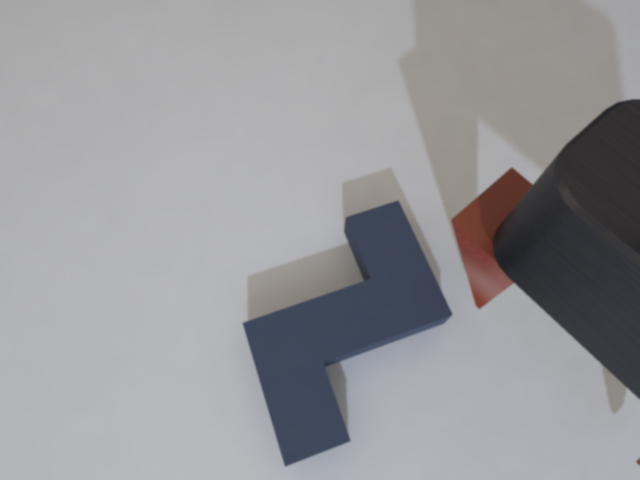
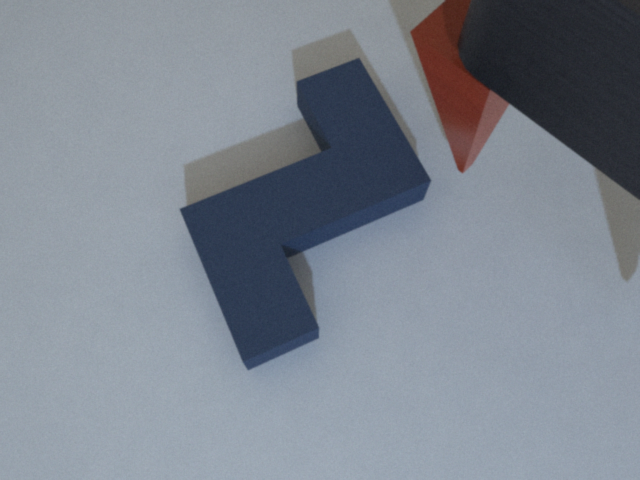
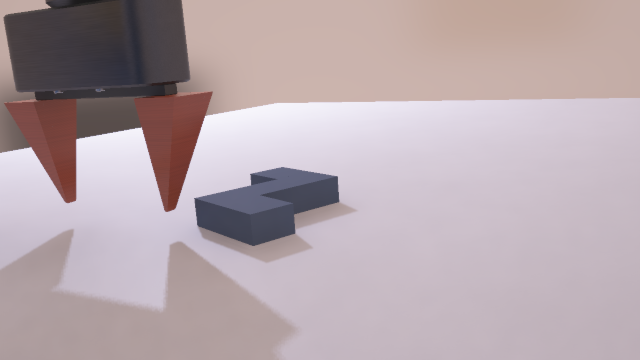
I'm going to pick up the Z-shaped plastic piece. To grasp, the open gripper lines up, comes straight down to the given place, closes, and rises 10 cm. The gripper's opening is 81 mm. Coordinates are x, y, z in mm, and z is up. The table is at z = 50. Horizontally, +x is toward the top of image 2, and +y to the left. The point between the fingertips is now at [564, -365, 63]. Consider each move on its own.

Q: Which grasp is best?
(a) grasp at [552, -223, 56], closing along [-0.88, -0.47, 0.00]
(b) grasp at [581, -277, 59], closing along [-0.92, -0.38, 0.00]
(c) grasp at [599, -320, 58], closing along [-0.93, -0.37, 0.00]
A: (b)
